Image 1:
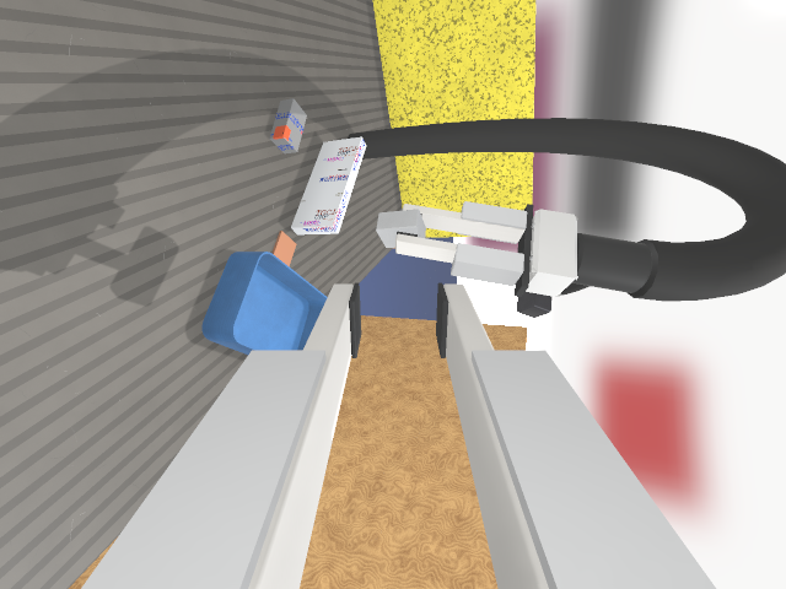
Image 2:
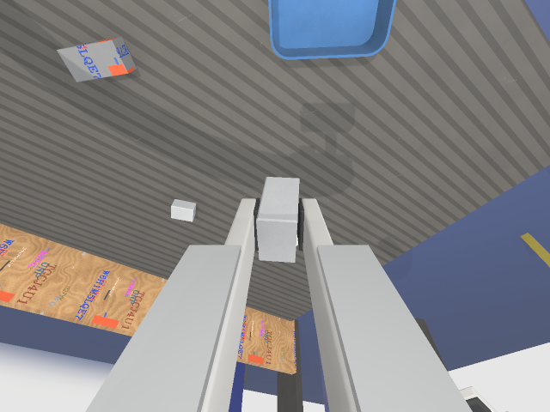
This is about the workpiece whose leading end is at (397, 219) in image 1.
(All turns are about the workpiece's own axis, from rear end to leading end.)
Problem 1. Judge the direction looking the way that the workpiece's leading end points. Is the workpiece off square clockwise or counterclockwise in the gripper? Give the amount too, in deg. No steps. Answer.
Clockwise, 5°

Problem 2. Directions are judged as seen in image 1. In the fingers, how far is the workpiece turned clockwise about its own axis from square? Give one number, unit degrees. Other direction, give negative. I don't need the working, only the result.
-5

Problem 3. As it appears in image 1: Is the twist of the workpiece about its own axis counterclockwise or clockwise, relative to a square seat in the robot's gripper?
Counterclockwise
